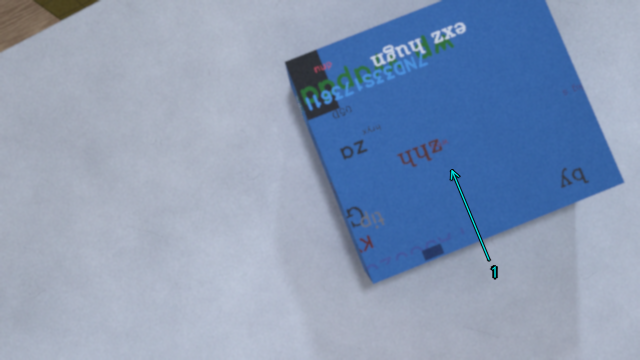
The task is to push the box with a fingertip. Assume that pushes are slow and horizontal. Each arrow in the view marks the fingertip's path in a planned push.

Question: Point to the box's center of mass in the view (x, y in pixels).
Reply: (441, 129)
